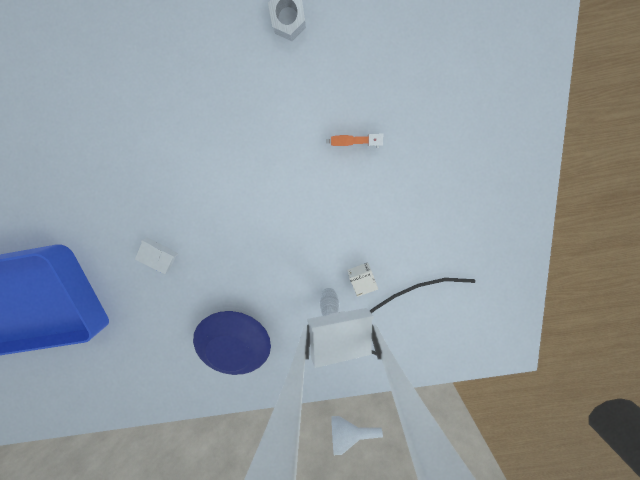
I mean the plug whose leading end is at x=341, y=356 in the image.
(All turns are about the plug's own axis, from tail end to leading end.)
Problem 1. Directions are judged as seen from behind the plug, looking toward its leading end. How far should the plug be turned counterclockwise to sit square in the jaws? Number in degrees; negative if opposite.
-16
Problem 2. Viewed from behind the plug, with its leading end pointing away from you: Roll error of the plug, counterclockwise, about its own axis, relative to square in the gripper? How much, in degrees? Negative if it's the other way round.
16
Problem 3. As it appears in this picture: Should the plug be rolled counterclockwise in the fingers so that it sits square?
no
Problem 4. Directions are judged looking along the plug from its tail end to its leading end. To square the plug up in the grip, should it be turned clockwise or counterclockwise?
clockwise
